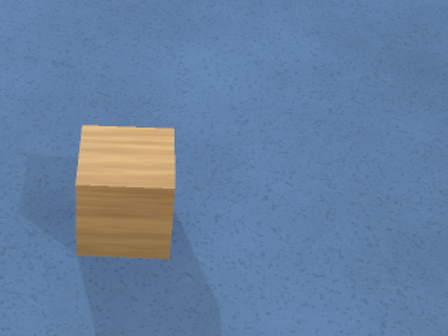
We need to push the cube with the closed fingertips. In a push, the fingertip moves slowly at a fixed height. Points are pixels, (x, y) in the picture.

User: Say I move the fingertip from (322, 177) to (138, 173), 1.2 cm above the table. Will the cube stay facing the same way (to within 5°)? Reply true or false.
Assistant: false
